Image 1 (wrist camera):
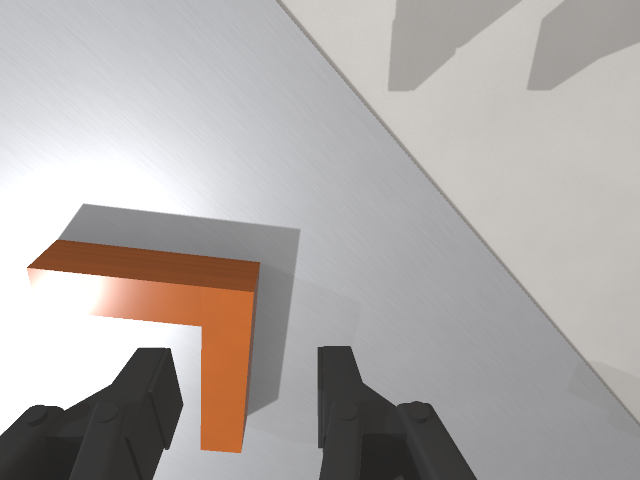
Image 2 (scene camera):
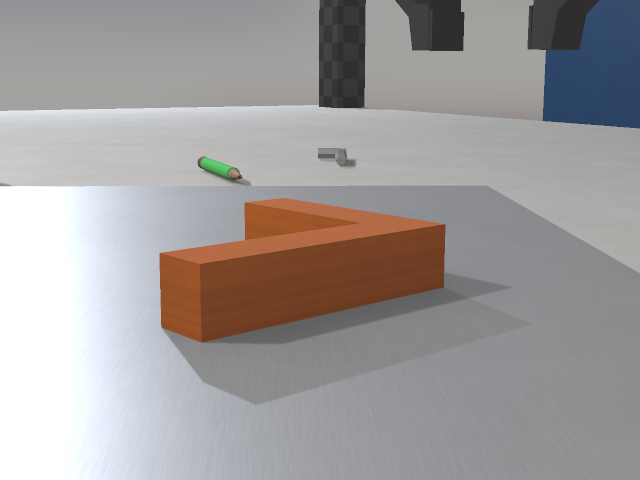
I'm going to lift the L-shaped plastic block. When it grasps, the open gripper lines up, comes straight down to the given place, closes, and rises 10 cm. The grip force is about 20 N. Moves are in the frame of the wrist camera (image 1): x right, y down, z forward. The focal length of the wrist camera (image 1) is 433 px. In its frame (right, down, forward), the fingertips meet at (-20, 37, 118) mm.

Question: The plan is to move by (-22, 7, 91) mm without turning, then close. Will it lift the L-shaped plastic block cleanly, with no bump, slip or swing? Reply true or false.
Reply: true

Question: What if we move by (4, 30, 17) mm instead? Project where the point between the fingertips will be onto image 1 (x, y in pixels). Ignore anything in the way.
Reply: (268, 455)

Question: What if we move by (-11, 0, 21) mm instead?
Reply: (224, 356)

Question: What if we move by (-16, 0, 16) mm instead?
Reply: (205, 360)

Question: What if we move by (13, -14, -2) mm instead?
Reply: (295, 325)

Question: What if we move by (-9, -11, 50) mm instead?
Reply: (244, 308)
